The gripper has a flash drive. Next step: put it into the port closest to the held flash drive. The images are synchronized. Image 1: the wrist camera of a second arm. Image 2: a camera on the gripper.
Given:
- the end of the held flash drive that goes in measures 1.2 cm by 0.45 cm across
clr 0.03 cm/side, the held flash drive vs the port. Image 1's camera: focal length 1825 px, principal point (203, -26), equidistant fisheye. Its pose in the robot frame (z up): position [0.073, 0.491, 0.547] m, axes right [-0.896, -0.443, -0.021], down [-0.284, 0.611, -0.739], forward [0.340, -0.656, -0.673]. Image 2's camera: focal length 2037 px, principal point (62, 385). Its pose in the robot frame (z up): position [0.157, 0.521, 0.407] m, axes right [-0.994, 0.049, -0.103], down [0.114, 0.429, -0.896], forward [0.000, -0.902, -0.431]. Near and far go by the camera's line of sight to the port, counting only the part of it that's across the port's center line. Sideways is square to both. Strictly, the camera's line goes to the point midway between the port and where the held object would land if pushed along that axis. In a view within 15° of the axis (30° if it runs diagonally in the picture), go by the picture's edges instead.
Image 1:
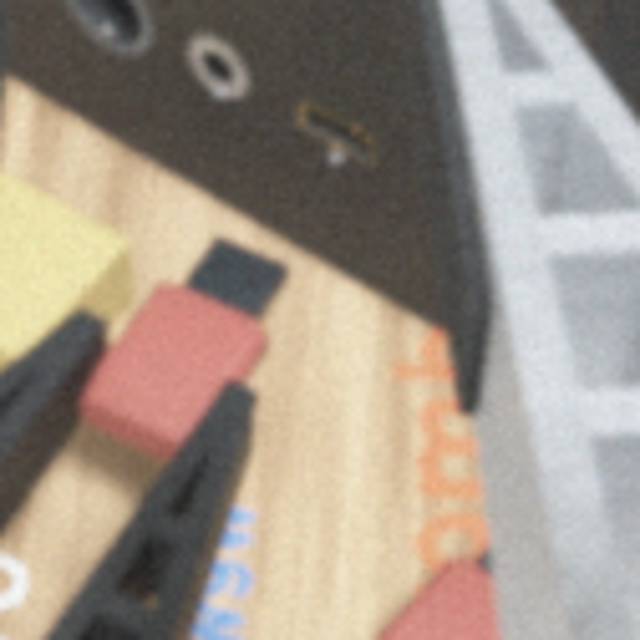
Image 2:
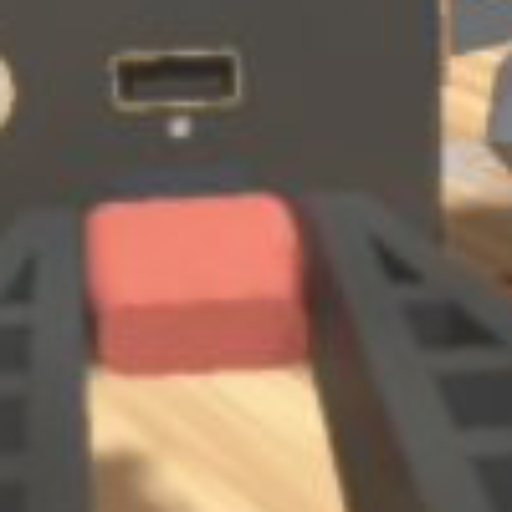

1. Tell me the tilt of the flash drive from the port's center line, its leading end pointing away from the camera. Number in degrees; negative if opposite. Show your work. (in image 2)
Leading end at (179, 190)
30 mm back along its center line: (199, 314)
If it were straight, that would be at (136, 320)
The difference has a component of 24.3 px toward the camera
At about 11.03 px/mm, that's 24.3 / 11.03 = 2.2 mm
Its tail end leans asin(2.2 / 30) = 4° that way, so its leading end points away from the camera
Answer: +4

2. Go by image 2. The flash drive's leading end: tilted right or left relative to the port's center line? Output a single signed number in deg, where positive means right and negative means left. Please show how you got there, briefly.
Leading end at (179, 190)
30 mm back along its center line: (199, 314)
If it were straight, that would be at (136, 320)
The difference has a component of 56.6 px right
At about 12.3 px/mm, that's 56.6 / 12.3 = 4.6 mm
Its tail end leans asin(4.6 / 30) = 9° that way, so its leading end points left
Answer: -9

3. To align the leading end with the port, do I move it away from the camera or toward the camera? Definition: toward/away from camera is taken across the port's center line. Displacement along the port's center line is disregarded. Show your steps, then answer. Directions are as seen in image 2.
Image 2: leading end at (179, 190), port at (175, 79)
Image 1: leading end at (252, 257), port at (338, 133)
Let g be the gap along the axis, d the offset away from image 2's camera, and s the offset to the right in image 2
s ≈ 4.0 mm
In image 2 it looks 9.7 mm out along the axis: 0.33 g + 0.94 d - 0.03 s = 9.7
In image 1 it looks 21.6 mm out along the axis: 0.83 g + 0.56 d - 0.04 s = 21.6
Solving: g = 25.1 mm, d = 1.6 mm
Answer: toward
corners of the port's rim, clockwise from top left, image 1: (305, 103), (372, 140), (371, 163), (304, 126)
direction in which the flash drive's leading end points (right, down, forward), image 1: [0.48, -0.59, 0.65]
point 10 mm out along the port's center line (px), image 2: (164, 109)
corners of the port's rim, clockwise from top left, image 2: (114, 59), (234, 53), (237, 99), (118, 104)
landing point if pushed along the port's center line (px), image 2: (206, 105)
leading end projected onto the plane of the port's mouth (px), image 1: (353, 155)

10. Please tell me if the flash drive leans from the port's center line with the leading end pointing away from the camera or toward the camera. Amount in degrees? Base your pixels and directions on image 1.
away, 5°
